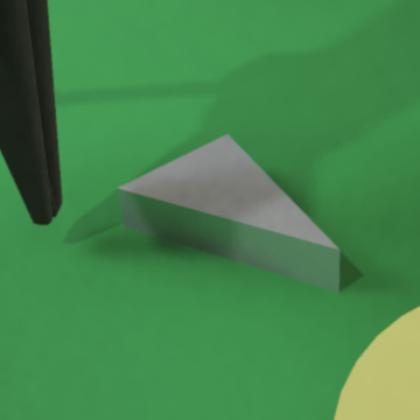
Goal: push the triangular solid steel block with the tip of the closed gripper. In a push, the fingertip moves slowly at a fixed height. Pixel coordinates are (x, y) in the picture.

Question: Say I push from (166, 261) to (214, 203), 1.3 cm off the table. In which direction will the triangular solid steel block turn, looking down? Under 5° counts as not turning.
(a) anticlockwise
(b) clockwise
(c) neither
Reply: c
